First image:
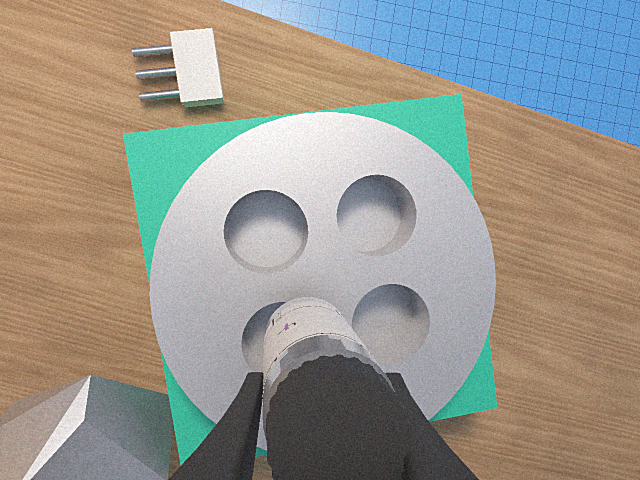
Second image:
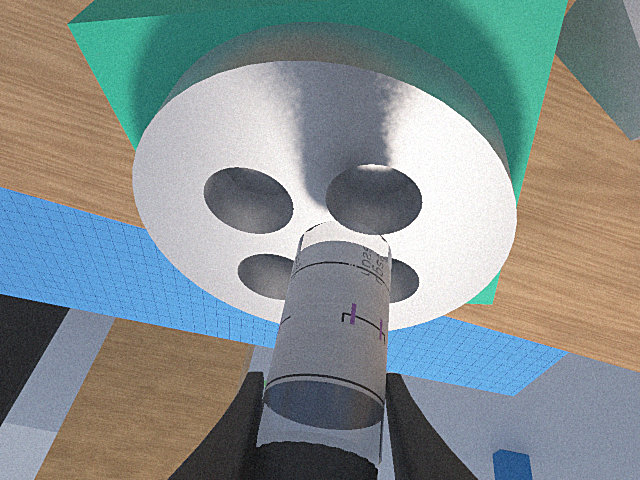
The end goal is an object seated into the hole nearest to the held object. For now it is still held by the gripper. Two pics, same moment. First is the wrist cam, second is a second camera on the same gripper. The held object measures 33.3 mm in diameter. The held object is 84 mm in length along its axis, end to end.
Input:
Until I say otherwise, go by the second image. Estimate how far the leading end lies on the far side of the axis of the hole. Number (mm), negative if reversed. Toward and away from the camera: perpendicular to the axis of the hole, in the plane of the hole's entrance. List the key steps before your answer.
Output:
The second image: leading end at (344,249), hole at (373,202)
The first image: leading end at (306,337), hole at (283,342)
Let g be the gap along the axis, d the offset away from the second image's camera, and s the offset to the right in the second image
s ≈ -8.3 mm
In the second image it looks 17.3 mm out along the axis: 0.69 g + 0.72 d + 0.03 s = 17.3
In the first image it looks -0.5 mm out along the axis: 0.28 g - 0.95 d - 0.13 s = -0.5
Solving: g = 18.1 mm, d = 7.0 mm
Final answer: +7.0
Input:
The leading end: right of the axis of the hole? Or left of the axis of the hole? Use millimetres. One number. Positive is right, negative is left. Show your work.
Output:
Leading end at (344,249), hole at (373,202)
Gap along the axis ≈ 18.0 mm
Pushed straight in, it lands at (349,213)
Its miss has a component of 22.1 px left
Scale that way ≈ 2.67 px/mm
Offset = 22.1 / 2.67 = 8.3 mm
Final answer: -8.3
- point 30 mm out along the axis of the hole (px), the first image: (286,365)
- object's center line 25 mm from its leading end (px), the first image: (312,357)
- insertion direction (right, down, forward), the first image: [-0.12, -0.06, 0.99]
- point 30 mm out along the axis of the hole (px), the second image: (367,266)
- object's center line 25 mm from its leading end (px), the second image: (336,308)
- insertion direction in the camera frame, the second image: [0.14, -0.75, 0.65]
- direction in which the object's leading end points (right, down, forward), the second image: [0.14, -0.75, 0.65]
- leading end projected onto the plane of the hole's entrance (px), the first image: (302,326)
